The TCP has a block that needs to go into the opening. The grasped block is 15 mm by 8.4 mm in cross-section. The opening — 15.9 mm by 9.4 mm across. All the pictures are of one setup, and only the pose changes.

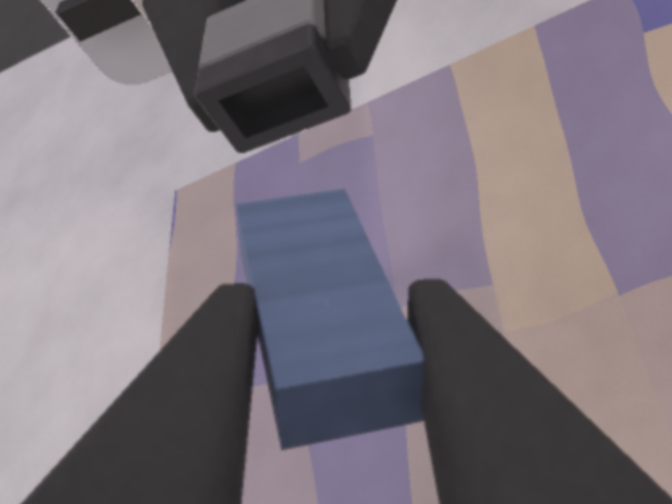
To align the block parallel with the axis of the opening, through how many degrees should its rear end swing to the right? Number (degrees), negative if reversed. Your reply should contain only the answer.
-10
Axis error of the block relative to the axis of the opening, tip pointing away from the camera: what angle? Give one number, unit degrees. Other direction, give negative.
15
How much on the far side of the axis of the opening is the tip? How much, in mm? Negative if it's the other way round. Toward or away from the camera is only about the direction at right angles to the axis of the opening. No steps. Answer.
-1.6
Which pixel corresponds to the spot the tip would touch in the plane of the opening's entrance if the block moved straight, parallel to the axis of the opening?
[294, 96]
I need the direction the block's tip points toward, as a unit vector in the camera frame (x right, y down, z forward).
[-0.22, -0.44, 0.87]
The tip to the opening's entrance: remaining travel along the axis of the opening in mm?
27.9 mm

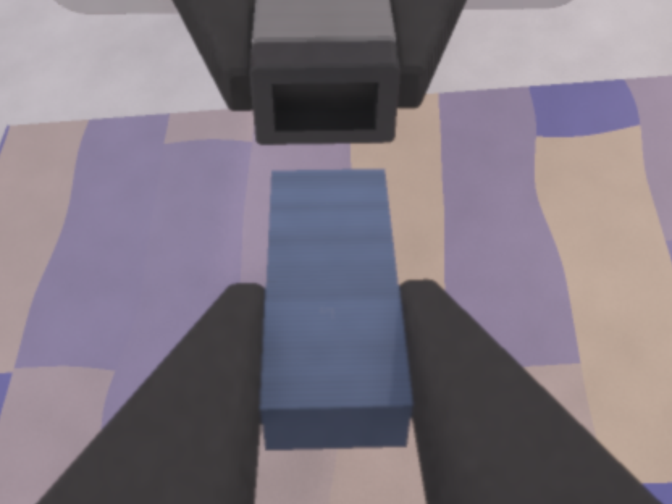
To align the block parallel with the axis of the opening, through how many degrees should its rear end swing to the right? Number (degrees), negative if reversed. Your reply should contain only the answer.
0
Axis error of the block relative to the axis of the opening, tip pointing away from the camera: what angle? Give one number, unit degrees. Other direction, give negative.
0
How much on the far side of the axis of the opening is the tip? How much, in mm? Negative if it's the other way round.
0.0
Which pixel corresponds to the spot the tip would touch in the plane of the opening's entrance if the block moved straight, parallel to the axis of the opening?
[325, 107]
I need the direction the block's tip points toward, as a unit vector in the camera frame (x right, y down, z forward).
[-0.03, -0.66, 0.75]
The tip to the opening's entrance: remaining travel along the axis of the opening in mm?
18.2 mm

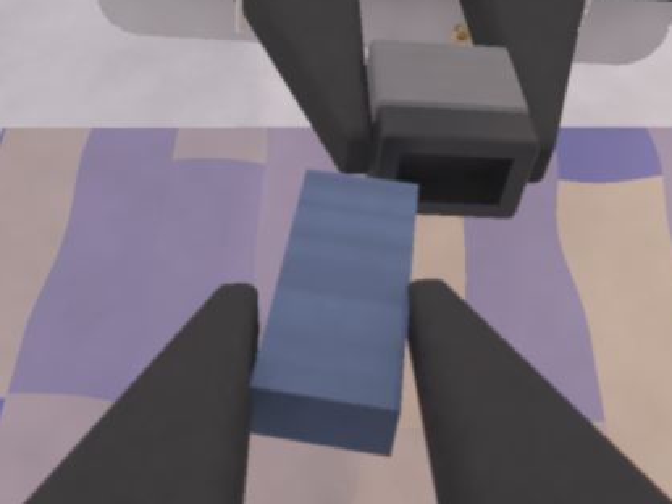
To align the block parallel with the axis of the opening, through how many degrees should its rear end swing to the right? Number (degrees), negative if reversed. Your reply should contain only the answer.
9
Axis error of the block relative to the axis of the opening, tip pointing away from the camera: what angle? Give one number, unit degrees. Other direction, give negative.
5
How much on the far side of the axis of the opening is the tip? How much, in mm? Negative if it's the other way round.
-3.2
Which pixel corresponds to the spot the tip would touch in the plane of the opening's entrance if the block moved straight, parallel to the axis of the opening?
[357, 176]
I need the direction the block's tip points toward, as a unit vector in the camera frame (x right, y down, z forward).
[0.14, -0.60, 0.79]
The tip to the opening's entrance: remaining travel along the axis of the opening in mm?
4.5 mm
